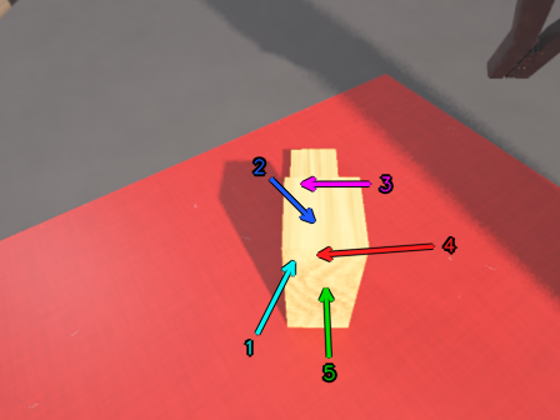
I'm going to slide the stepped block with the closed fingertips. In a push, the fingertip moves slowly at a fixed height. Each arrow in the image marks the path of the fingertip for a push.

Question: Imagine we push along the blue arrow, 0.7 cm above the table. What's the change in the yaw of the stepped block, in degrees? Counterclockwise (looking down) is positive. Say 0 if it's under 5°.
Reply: -26
